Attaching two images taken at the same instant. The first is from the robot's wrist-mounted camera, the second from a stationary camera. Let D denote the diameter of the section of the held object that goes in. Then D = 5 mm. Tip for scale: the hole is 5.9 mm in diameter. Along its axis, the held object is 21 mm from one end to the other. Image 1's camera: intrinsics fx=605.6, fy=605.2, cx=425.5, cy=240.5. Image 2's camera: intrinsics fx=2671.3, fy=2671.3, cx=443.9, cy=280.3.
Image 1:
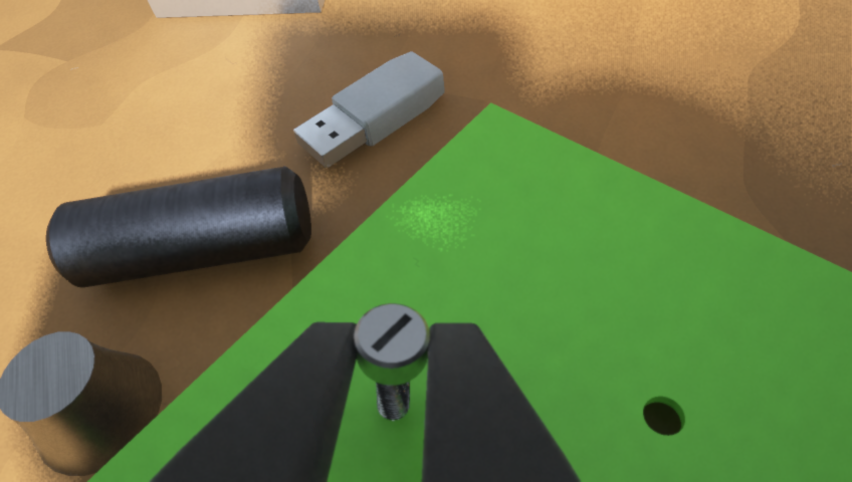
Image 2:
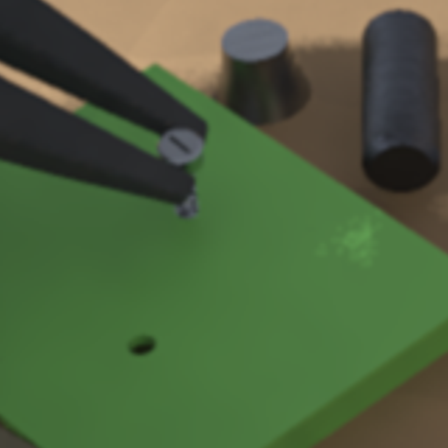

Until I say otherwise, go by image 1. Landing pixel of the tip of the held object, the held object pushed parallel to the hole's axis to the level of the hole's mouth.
(394, 409)
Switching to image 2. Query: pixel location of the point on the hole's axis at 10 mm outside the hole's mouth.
(135, 309)
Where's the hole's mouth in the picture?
(141, 345)
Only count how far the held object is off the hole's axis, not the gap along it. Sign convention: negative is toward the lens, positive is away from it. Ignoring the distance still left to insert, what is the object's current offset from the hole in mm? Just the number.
37.3
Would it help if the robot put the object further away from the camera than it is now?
No
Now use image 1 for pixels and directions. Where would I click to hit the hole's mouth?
(664, 415)
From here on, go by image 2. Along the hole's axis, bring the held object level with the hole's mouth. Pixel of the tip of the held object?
(188, 216)
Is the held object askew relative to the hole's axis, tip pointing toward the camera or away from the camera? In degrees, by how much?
away, 8.5 degrees
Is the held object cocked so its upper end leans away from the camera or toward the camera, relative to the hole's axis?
toward
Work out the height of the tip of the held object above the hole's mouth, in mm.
1.5 mm
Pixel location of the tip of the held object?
(187, 211)
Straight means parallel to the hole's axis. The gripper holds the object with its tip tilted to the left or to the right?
The tip is tilted to the left.
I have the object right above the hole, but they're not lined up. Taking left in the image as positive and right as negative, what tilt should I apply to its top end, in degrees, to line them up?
1.8°
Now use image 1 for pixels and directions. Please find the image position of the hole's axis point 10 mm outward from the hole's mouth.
(680, 389)
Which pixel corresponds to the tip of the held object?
(393, 405)
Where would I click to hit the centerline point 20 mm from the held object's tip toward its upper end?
(392, 336)
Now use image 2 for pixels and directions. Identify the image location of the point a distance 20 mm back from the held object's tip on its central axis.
(180, 148)
